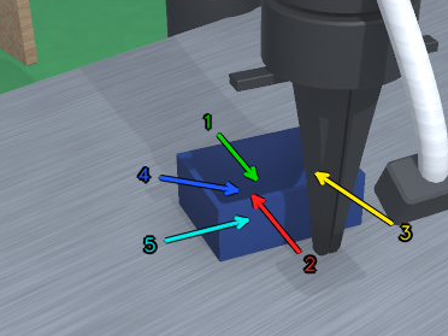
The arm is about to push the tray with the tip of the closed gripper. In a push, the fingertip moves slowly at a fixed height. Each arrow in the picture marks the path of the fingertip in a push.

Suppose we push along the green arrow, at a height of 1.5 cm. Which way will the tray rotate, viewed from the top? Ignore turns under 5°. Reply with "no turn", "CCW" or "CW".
no turn
